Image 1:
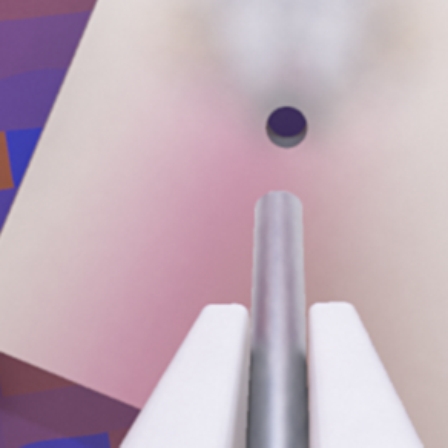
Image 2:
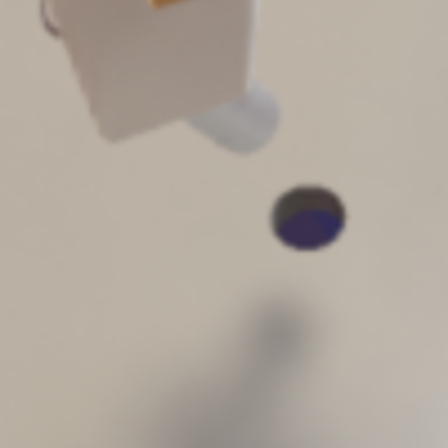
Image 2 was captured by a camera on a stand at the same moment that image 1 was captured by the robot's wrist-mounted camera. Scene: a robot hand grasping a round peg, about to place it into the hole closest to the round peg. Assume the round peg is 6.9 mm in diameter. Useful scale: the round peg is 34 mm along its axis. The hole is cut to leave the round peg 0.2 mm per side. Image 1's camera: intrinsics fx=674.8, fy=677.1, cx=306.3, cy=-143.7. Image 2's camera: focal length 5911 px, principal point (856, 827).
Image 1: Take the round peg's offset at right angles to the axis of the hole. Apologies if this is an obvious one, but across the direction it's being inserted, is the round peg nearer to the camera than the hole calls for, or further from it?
further
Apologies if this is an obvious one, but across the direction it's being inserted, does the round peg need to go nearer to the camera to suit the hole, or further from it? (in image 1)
nearer
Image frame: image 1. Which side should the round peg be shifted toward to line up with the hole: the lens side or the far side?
the lens side
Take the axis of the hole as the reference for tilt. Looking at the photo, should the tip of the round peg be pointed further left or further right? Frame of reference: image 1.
It should be pointed further right.
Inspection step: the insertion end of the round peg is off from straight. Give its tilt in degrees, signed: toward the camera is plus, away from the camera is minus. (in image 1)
25°
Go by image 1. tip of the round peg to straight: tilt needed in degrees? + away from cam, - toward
+25°
